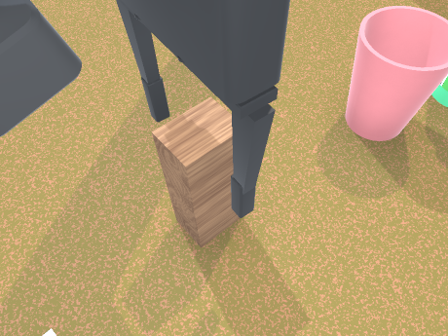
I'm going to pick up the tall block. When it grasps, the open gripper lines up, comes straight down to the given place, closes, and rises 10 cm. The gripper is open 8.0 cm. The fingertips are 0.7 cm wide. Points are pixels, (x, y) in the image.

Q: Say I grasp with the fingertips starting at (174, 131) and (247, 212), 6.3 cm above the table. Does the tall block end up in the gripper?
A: Yes.
